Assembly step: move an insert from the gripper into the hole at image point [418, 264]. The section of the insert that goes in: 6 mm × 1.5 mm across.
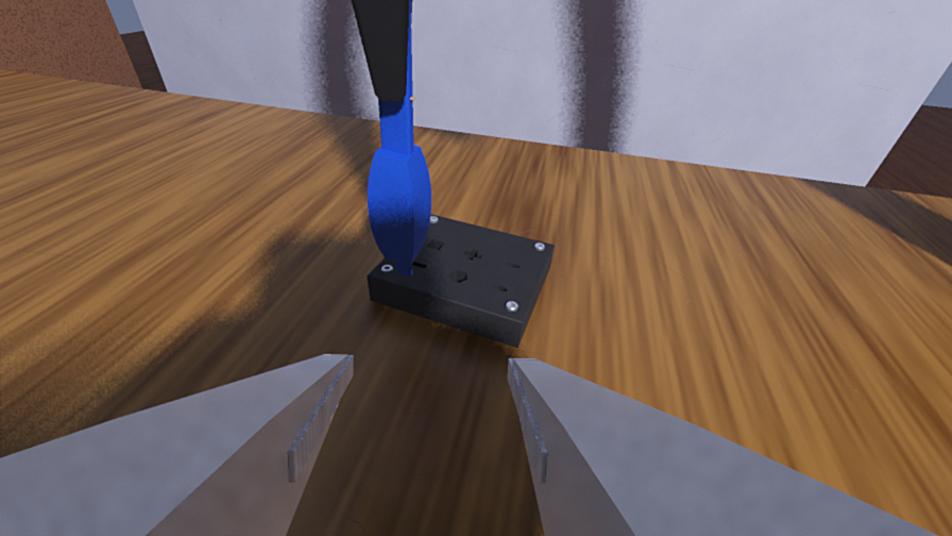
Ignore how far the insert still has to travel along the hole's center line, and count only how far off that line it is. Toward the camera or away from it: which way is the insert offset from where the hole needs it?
Toward
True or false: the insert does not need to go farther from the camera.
False
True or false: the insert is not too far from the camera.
True
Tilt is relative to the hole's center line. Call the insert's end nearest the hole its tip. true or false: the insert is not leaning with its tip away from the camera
false
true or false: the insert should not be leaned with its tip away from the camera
true
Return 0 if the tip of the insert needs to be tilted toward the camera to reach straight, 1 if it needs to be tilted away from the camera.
0
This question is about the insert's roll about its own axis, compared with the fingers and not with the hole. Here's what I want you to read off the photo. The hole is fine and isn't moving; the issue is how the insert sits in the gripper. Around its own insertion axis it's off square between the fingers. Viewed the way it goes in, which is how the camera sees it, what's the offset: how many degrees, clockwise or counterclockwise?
23 degrees clockwise
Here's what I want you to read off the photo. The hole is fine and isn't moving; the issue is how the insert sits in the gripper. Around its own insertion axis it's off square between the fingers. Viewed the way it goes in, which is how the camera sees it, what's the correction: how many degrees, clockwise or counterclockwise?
23 degrees counterclockwise
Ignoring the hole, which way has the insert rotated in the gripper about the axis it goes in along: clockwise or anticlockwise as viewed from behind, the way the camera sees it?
clockwise
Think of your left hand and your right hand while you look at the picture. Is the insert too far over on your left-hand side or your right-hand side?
It's too far over on the left-hand side.
